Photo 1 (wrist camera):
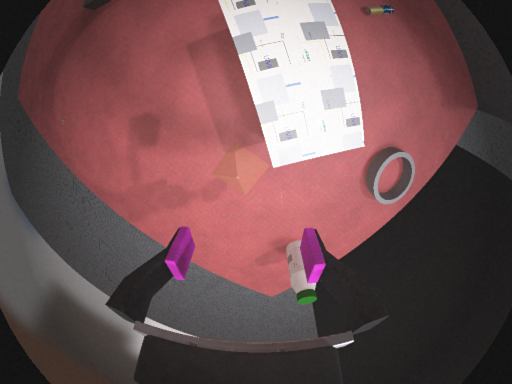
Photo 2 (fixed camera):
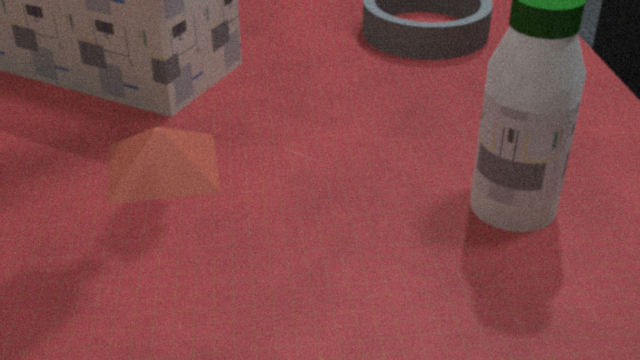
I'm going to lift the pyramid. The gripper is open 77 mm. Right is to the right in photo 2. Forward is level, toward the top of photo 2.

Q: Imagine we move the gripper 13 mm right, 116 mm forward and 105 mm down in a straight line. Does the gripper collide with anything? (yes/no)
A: yes
